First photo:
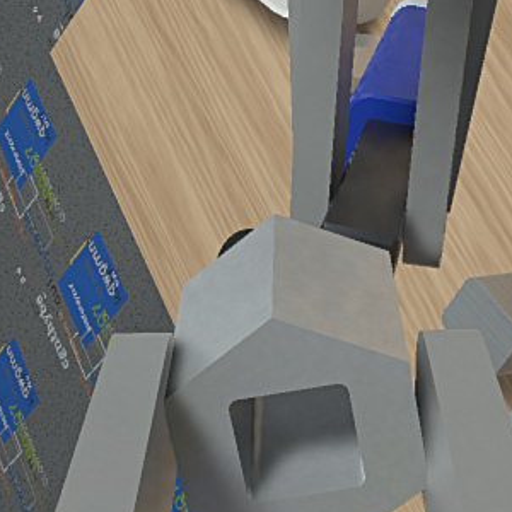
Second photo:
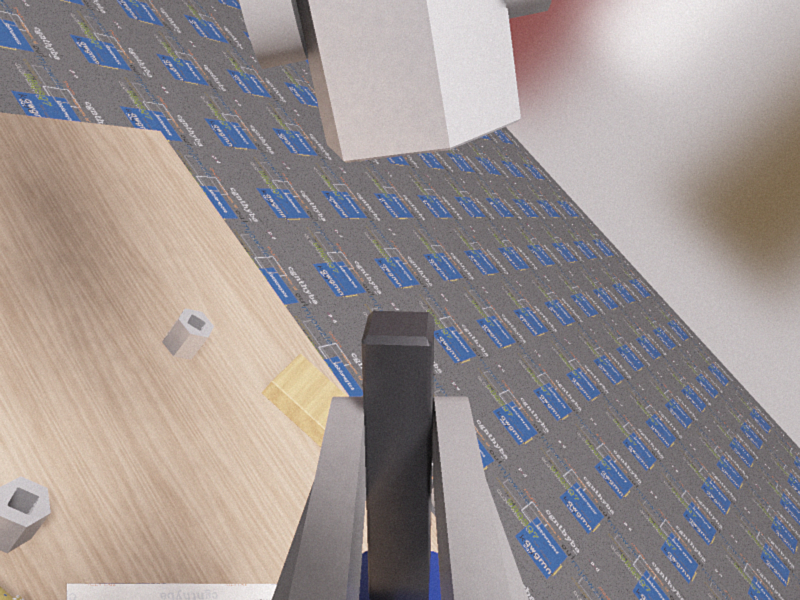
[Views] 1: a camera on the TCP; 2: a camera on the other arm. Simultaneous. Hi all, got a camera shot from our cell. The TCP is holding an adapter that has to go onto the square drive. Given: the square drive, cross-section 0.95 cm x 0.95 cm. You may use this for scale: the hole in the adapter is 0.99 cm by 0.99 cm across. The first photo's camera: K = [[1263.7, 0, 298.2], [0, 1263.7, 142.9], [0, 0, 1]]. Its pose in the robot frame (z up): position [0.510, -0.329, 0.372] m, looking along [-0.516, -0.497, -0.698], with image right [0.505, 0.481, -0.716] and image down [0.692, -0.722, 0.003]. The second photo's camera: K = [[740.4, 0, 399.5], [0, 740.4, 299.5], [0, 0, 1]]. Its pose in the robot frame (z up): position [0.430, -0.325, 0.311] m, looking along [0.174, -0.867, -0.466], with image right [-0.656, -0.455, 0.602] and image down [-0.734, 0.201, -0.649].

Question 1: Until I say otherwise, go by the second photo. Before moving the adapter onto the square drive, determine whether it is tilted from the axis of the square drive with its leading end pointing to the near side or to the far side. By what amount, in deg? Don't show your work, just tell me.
1 degree to the near side
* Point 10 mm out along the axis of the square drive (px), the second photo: [398, 254]

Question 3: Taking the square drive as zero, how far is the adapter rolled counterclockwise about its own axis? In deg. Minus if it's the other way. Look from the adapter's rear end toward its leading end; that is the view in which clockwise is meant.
18

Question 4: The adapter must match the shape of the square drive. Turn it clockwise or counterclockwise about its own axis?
Clockwise
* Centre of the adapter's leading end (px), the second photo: [420, 134]
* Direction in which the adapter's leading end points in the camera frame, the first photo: [-0.01, -0.33, 0.95]
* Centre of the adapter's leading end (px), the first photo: [296, 320]
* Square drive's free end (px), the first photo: [352, 268]
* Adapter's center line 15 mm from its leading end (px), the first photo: [297, 399]
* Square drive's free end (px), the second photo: [399, 323]
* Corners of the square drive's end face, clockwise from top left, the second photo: [373, 310], [429, 311], [426, 337], [366, 335]
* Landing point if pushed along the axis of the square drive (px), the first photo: [335, 224]
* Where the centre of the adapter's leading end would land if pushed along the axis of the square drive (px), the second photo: [418, 341]
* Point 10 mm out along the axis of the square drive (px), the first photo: [341, 303]

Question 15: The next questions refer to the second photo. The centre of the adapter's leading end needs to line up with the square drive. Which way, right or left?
Left
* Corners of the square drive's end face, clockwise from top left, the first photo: [325, 231], [391, 244], [380, 305], [315, 291]

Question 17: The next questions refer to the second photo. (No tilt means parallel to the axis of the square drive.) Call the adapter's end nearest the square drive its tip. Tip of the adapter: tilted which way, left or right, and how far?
10° to the right

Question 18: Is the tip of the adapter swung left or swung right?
It's swung right.
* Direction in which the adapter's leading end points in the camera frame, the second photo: [0.18, 0.90, 0.39]

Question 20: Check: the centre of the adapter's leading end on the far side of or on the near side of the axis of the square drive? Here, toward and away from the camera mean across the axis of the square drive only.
Near side
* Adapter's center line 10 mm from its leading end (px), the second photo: [404, 45]
